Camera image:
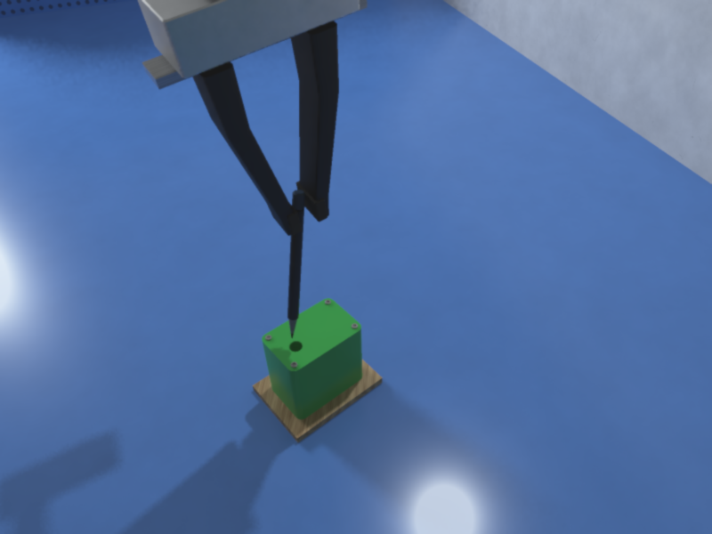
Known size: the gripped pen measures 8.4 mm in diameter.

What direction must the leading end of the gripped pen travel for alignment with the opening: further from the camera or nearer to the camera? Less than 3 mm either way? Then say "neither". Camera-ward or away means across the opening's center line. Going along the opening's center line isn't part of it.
neither
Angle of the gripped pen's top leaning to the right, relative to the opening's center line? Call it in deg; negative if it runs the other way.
8.8
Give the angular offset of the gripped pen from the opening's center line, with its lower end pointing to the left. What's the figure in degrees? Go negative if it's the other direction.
8.8
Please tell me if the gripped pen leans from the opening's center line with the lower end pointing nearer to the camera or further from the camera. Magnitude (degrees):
nearer, 10.5 degrees
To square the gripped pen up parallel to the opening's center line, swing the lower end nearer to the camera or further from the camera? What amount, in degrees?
further, 10.5 degrees
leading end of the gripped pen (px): (292, 338)
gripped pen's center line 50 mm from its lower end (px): (294, 282)
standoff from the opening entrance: 0.011 m
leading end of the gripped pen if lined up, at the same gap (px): (294, 337)
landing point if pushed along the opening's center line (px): (293, 347)
